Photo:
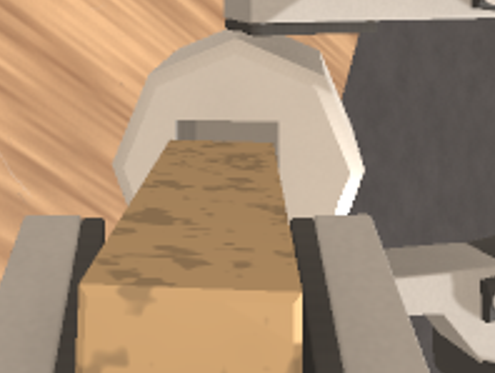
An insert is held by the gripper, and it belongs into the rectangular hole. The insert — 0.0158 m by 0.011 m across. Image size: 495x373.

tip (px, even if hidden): [220, 178]
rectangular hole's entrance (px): [226, 159]
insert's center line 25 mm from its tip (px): [215, 210]
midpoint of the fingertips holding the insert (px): [197, 291]

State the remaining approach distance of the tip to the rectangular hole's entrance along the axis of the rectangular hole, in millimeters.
Unclear when looking along the axis: about 1 to 19 mm. A look from the side would help.
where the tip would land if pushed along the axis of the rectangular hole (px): [226, 160]

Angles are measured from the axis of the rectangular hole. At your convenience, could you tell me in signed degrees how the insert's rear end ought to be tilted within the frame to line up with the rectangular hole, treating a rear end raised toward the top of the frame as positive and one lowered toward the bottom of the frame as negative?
-4°

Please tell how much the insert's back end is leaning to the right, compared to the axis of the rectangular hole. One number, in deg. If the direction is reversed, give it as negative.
3
